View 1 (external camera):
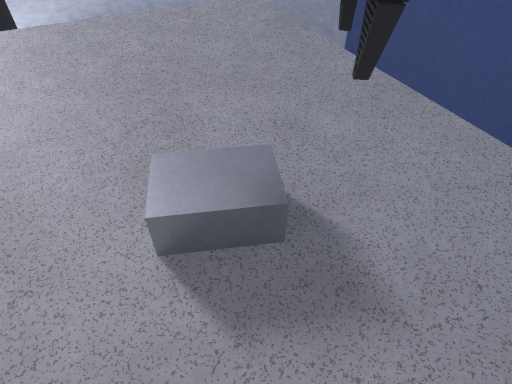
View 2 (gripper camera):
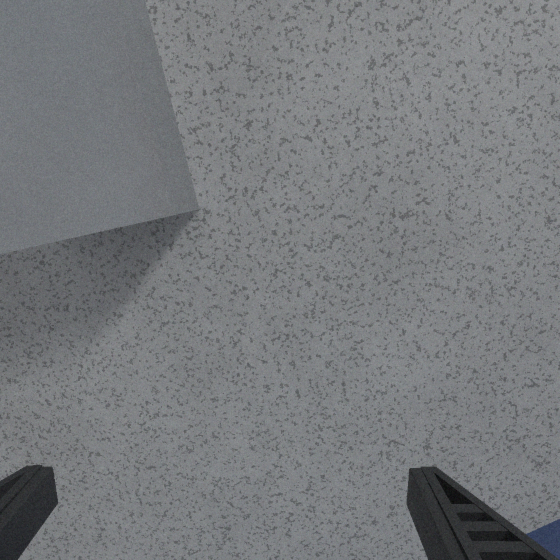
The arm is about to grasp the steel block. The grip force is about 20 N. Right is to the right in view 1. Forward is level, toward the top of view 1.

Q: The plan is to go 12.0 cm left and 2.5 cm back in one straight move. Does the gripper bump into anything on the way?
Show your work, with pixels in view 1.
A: Path of the gripper's tip: (351, 50) to (153, 66)
Height above the table: 9.6 cm to 9.6 cm
Nothing is in the way.
Answer: No.
